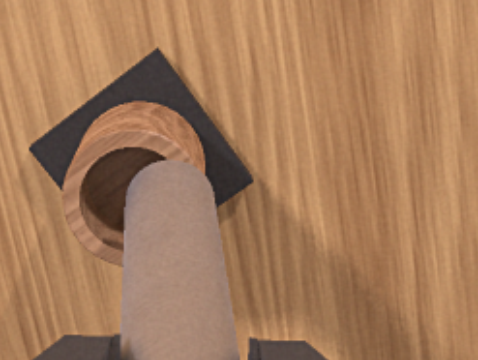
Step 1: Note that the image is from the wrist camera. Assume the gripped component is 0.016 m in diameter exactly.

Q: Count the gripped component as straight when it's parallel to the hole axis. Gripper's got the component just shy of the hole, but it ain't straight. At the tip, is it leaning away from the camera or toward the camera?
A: Toward

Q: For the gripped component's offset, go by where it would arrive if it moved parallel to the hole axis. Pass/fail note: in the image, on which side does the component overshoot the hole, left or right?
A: Right

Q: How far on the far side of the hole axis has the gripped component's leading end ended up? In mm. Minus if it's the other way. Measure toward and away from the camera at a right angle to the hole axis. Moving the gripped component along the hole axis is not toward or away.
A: -2.0

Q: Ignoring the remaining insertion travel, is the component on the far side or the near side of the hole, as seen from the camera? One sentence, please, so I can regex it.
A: It is on the near side.

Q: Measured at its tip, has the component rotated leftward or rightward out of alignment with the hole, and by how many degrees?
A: Leftward, 4°

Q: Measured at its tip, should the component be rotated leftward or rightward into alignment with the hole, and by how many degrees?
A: Rightward, 4°

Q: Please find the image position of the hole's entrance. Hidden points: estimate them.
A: (133, 200)

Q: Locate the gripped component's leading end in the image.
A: (169, 202)

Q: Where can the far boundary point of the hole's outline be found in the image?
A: (125, 251)

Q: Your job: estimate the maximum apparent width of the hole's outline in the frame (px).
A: 109

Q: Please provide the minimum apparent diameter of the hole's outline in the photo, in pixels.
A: 105

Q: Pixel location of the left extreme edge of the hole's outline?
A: (79, 192)

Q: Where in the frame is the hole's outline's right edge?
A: (187, 209)

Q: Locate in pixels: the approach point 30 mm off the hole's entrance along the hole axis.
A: (122, 252)

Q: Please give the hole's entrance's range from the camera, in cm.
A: 19.6 cm

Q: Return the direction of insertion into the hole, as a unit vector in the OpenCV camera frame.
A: [0.05, -0.37, 0.93]

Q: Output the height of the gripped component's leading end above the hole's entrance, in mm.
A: 4.5

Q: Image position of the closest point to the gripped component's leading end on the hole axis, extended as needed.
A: (131, 207)

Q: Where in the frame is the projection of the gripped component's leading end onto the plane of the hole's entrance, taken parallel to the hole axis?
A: (170, 195)

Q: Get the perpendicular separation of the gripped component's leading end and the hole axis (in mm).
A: 6.9
